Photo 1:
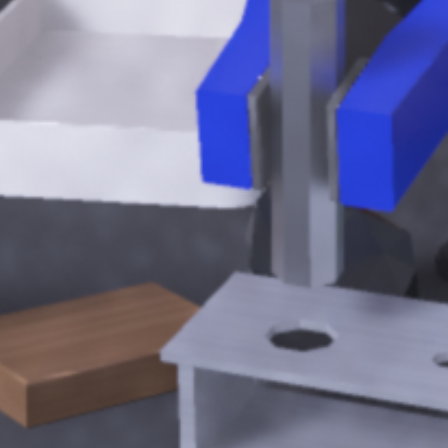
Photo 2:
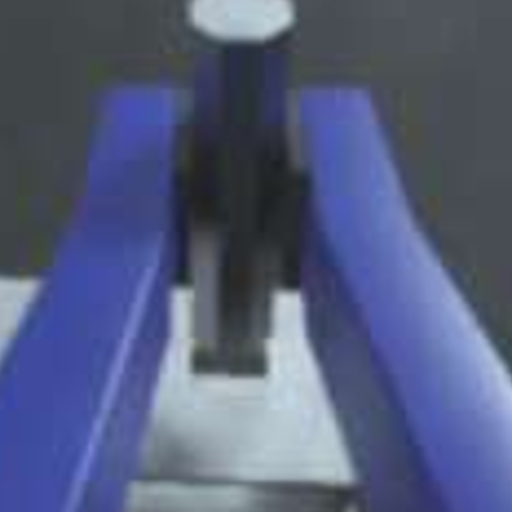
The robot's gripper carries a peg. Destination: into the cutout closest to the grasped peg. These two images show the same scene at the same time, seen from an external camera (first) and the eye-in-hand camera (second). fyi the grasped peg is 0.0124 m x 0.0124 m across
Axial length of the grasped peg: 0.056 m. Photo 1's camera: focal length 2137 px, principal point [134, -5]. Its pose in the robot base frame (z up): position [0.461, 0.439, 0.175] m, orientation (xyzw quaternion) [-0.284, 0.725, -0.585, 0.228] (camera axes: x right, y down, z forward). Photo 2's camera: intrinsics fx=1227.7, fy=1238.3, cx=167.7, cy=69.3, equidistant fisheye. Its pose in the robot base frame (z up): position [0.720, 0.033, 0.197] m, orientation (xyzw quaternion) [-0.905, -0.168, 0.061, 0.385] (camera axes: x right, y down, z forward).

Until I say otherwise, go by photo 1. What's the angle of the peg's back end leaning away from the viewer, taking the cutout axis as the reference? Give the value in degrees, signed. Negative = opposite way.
-5

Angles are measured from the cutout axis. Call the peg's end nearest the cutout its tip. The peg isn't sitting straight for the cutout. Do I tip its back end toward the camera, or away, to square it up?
Away

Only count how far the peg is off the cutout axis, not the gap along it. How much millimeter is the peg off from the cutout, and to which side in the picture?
1.4 mm to the right

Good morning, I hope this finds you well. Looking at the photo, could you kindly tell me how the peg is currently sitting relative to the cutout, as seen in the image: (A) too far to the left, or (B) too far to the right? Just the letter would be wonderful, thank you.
B

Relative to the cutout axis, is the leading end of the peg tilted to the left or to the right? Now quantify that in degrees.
0°

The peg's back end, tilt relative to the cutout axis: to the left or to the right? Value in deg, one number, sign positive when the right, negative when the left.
0

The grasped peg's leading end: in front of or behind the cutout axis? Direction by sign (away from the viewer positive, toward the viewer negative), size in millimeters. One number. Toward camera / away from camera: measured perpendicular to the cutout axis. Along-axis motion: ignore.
2.0

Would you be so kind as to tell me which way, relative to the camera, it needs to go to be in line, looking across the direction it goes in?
Toward the camera
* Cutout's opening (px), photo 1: [301, 335]
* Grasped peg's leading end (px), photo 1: [307, 270]
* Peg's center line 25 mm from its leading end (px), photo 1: [307, 149]
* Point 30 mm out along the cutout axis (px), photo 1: [299, 186]
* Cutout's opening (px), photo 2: [230, 362]
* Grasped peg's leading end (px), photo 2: [231, 325]
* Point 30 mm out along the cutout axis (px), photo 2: [242, 235]
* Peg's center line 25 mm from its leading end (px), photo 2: [235, 201]
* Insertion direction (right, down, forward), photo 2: [-0.02, 0.78, 0.63]
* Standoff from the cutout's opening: 12.3 mm
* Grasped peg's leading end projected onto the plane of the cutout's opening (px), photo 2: [226, 373]
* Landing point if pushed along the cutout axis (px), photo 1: [308, 330]
